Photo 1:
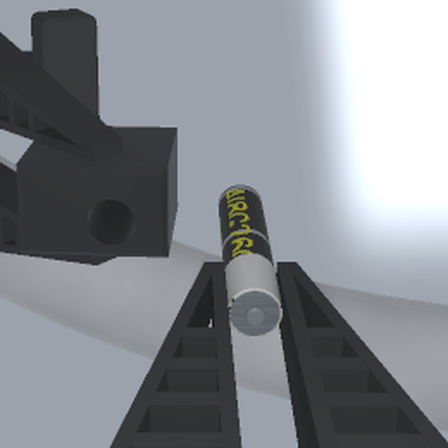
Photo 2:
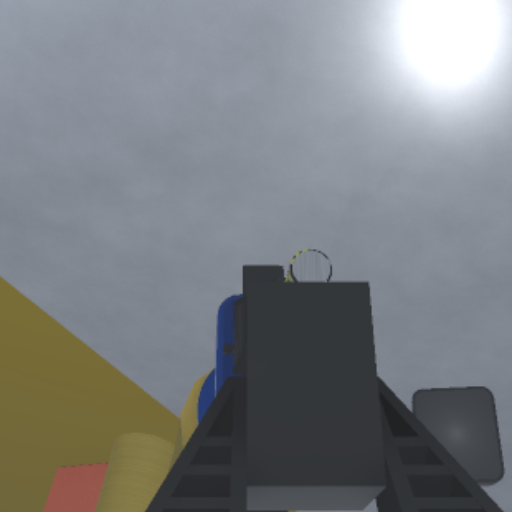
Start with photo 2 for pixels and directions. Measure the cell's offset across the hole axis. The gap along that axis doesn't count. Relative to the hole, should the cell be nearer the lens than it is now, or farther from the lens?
Nearer
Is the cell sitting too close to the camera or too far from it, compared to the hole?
Too far
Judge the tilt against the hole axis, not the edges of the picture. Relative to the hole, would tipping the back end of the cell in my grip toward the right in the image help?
Yes
